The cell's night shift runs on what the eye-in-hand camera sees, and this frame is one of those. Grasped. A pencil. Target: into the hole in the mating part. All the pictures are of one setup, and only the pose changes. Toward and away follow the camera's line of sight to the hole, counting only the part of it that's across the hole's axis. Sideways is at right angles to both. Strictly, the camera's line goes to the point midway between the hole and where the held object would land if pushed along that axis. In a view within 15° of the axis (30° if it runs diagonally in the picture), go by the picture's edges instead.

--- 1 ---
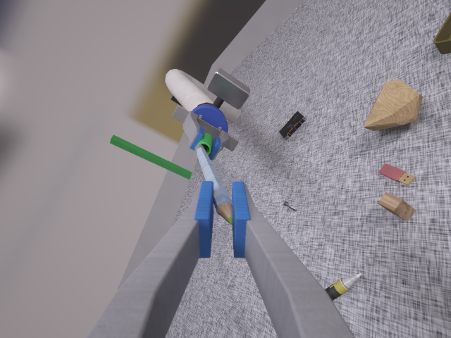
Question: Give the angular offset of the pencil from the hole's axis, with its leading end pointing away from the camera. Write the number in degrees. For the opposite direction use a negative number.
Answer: 5
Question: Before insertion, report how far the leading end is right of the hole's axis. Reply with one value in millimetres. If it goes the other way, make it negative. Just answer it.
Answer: -4.5
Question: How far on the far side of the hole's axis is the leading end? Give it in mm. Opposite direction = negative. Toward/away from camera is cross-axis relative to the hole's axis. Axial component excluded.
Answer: -1.6
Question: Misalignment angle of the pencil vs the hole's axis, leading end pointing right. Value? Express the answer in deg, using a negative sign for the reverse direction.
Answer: -11
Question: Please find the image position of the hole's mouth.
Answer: (203, 149)
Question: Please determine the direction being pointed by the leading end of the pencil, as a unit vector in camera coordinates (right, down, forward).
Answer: [-0.21, -0.32, 0.92]

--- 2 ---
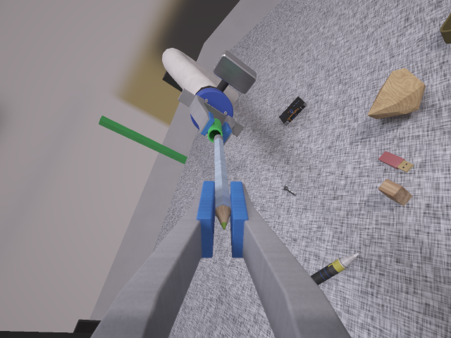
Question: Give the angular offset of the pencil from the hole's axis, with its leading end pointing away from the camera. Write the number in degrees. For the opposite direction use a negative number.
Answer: 0
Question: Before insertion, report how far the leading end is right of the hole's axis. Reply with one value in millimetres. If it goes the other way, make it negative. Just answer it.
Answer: 3.4
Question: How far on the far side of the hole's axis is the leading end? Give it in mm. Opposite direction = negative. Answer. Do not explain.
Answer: 0.0
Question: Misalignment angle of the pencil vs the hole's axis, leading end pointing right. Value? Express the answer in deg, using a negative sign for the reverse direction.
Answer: 0
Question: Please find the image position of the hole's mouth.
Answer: (215, 135)
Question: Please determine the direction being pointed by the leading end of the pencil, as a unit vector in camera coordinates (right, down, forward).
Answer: [-0.05, -0.41, 0.91]

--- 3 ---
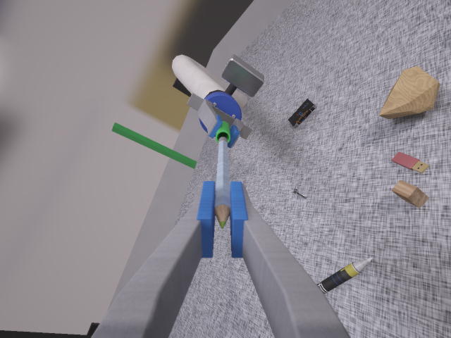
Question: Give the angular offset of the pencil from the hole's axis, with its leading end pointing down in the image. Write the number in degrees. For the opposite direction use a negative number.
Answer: 0
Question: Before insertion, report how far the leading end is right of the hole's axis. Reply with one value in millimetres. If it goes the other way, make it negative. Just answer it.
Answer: 0.0
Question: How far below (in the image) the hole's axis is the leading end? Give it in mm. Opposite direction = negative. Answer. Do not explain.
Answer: 0.0
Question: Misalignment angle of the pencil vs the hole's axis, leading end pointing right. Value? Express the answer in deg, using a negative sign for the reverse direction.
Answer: 0
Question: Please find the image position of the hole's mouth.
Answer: (223, 137)
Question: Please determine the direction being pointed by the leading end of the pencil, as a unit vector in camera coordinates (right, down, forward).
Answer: [-0.01, -0.39, 0.92]

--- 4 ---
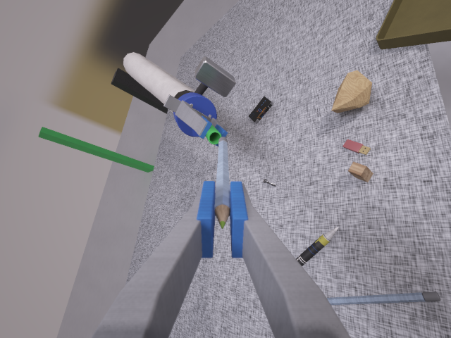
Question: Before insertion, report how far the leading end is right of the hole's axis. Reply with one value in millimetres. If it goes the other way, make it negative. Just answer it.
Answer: 2.2
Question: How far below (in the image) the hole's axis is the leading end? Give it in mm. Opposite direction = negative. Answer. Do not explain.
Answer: -4.5
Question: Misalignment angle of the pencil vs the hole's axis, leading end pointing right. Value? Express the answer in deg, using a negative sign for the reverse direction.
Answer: 15
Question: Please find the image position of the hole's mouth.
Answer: (215, 137)
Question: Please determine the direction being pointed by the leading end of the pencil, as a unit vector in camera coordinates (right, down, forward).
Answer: [-0.01, -0.39, 0.92]

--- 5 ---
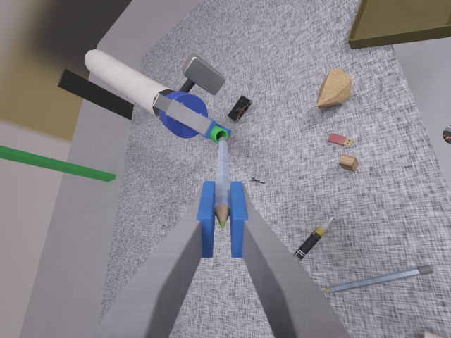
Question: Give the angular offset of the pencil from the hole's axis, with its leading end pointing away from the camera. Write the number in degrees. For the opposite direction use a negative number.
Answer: 22
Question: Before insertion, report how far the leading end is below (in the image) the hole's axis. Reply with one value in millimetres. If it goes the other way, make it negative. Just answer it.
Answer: 3.0
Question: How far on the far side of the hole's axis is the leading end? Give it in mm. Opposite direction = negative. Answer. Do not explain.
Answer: -3.2
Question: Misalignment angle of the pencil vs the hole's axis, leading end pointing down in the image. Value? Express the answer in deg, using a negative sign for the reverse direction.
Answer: -13
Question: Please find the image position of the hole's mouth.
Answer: (221, 136)
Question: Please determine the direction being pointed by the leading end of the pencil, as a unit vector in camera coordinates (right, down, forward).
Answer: [-0.01, -0.39, 0.92]

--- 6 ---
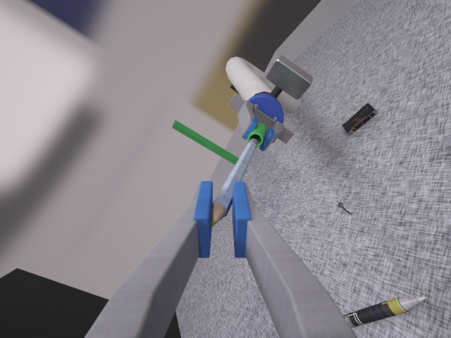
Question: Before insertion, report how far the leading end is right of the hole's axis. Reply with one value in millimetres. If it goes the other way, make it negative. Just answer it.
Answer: -0.3
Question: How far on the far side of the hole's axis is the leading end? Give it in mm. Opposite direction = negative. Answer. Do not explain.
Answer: -0.1
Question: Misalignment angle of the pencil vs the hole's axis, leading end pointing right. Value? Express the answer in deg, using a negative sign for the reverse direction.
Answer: 0
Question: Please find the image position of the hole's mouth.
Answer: (255, 140)
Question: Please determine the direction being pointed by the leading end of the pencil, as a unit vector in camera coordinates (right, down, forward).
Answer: [0.25, -0.37, 0.89]

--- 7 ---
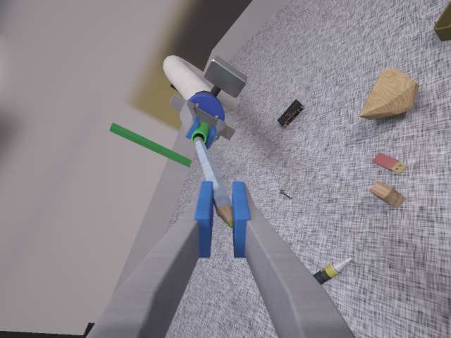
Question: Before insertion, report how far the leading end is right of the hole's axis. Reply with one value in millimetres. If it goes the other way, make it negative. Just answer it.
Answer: 0.1
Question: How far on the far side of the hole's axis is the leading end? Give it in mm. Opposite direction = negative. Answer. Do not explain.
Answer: -2.2
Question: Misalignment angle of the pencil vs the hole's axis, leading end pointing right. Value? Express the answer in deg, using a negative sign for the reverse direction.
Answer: -11
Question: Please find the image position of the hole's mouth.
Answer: (198, 138)
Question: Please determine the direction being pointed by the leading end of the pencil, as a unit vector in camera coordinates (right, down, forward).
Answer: [-0.22, -0.39, 0.89]

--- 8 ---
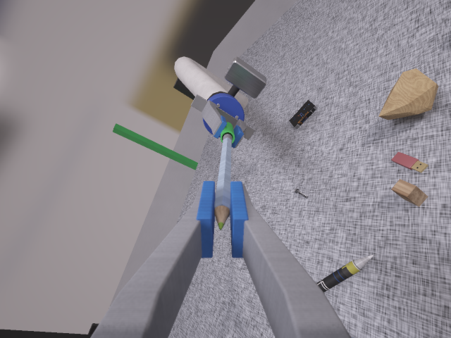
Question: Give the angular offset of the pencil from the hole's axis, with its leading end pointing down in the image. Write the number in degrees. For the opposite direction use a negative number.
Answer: -2
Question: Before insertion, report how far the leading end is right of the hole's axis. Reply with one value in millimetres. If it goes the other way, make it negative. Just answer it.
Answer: -0.4
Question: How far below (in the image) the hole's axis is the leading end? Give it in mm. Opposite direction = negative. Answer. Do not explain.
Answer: -5.1
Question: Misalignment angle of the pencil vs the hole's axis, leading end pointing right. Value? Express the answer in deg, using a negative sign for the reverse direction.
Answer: 2
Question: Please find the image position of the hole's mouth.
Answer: (227, 138)
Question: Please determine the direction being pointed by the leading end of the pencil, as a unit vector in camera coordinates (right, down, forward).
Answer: [0.03, -0.42, 0.91]
